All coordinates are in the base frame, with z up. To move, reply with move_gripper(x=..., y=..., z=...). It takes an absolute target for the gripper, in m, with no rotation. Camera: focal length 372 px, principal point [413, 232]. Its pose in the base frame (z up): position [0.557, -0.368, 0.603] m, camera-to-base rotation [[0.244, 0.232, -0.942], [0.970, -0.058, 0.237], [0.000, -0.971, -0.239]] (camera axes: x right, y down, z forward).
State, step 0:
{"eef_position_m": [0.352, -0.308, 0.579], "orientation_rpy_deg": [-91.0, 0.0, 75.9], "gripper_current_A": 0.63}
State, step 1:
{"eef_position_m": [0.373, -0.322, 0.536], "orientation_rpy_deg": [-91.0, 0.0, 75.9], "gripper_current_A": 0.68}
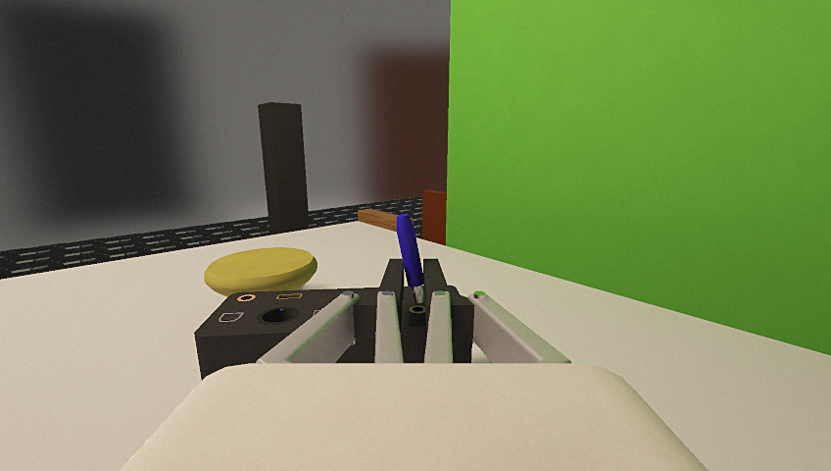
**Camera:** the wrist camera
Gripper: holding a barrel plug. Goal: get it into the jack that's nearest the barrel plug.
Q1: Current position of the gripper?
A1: [0.373, -0.322, 0.536]

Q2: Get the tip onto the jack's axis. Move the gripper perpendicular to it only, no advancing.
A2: move_gripper(x=0.371, y=-0.323, z=0.536)

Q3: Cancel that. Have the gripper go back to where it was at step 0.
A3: move_gripper(x=0.352, y=-0.308, z=0.579)

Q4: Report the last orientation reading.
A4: [-91.0, 0.0, 75.9]
